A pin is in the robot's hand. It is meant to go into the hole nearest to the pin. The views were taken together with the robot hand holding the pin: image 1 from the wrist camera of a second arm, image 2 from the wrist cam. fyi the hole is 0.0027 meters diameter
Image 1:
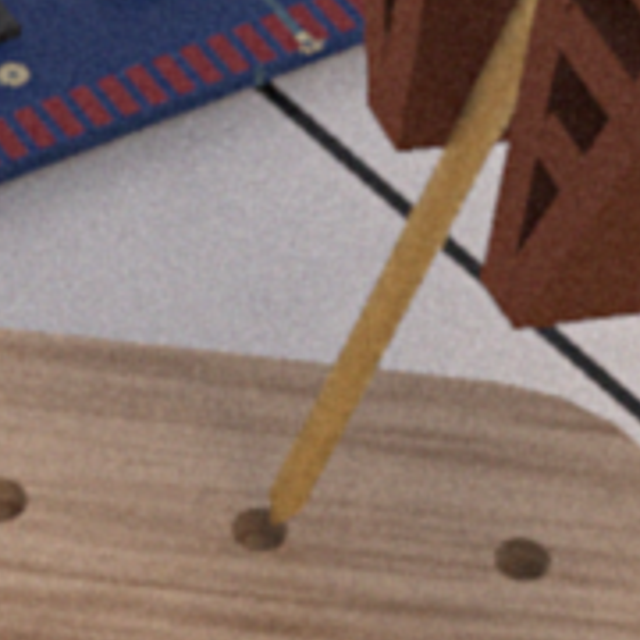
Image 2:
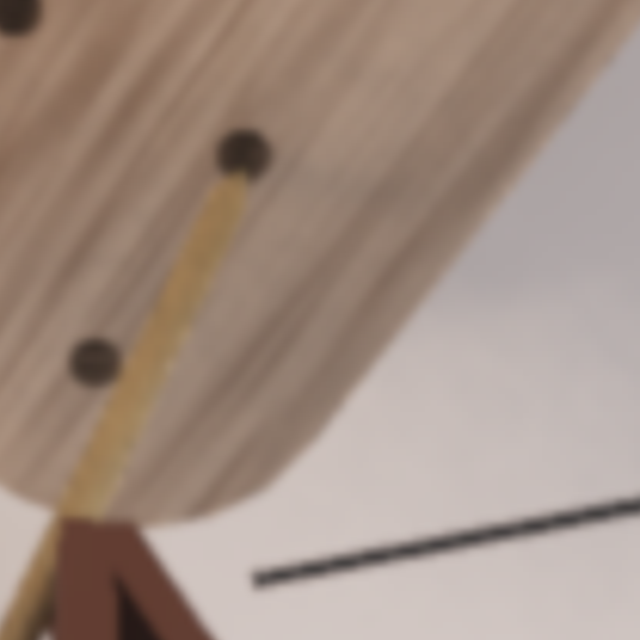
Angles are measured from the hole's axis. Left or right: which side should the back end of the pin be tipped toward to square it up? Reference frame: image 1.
Left

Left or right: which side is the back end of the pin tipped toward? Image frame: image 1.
Right

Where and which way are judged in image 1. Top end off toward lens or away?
toward

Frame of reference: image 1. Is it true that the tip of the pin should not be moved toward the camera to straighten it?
No

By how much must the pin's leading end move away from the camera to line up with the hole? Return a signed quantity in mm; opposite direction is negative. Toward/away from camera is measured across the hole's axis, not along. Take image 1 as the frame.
0

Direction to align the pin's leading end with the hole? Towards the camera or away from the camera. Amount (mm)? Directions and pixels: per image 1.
0 mm

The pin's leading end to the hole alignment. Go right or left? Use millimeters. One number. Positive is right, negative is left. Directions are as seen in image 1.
-1

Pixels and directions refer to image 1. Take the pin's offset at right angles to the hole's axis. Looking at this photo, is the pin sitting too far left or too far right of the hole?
It's sitting too far right.
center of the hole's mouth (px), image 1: (259, 529)
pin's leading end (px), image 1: (273, 523)
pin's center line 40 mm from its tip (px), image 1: (512, 63)
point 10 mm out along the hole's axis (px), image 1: (266, 389)
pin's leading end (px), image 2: (241, 172)
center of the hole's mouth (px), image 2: (243, 155)
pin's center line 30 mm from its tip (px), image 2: (71, 528)
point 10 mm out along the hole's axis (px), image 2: (257, 247)
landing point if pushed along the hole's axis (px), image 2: (241, 170)
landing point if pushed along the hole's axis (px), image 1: (273, 526)

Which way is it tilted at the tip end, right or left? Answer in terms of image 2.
right

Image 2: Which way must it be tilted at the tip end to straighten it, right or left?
left
